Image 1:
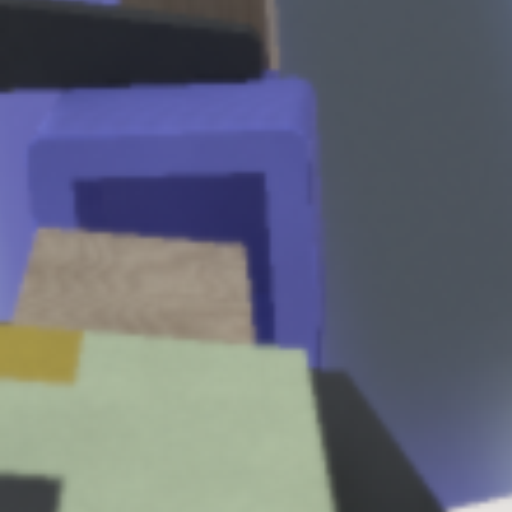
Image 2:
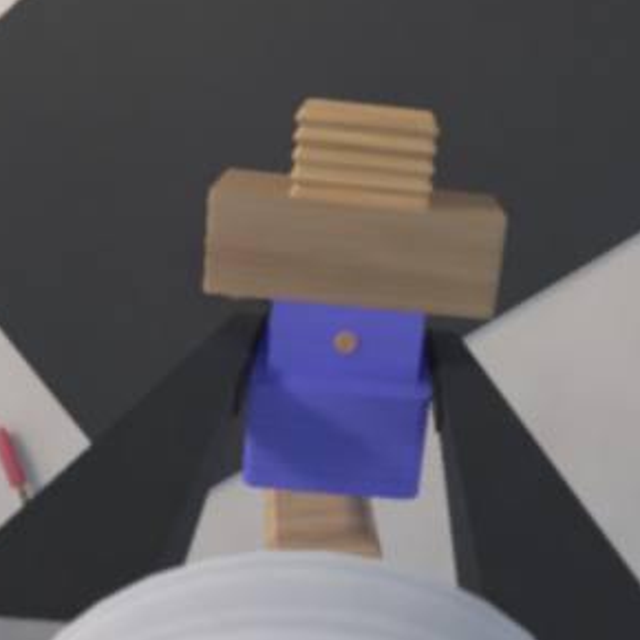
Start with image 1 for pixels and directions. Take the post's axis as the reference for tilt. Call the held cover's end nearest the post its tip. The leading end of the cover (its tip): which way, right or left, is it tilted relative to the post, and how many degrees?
Left, 6°
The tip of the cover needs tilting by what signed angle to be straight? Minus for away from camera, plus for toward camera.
+3°
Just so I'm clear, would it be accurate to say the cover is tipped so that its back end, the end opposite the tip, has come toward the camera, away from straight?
Yes
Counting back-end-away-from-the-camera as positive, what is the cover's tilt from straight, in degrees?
-3 degrees
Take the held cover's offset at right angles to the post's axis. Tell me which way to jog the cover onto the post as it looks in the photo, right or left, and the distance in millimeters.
Left, 4.9 millimeters
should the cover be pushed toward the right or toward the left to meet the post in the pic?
toward the left
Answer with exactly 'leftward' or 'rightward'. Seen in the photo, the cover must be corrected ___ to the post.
leftward
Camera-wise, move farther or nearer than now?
Farther
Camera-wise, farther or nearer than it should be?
Nearer
